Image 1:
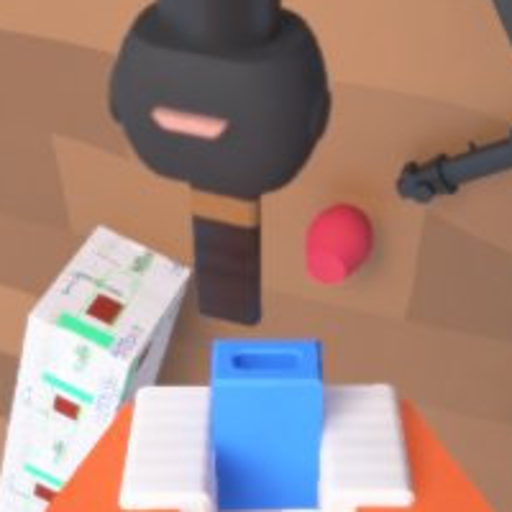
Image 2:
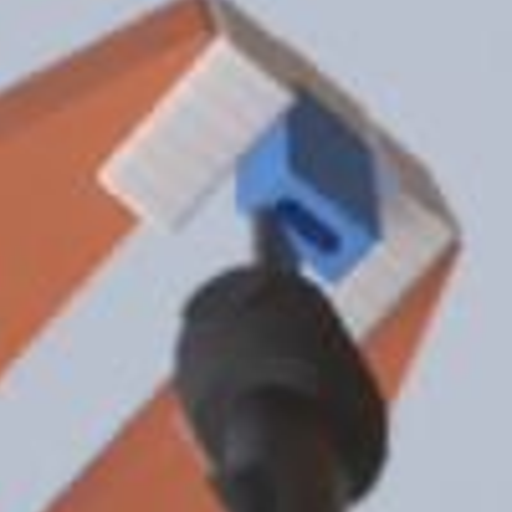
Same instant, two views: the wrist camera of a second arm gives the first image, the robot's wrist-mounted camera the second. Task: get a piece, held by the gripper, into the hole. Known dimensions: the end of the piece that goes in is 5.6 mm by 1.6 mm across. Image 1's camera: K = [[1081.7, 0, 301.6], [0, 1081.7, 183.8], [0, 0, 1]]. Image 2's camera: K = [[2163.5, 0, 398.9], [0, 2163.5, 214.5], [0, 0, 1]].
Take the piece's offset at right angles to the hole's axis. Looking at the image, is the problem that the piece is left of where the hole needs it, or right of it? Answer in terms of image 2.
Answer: It's left of it.
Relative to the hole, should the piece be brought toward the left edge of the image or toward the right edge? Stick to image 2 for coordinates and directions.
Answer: It should be brought toward the right edge.
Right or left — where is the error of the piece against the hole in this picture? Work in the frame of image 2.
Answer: Left
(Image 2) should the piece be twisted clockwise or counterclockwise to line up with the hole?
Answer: counterclockwise
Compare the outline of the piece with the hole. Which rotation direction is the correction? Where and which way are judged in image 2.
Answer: Counterclockwise
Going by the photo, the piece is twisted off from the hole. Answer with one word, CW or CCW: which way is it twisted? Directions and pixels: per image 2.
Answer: CW
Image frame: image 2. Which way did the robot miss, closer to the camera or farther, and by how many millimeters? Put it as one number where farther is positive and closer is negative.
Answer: -2.1 mm
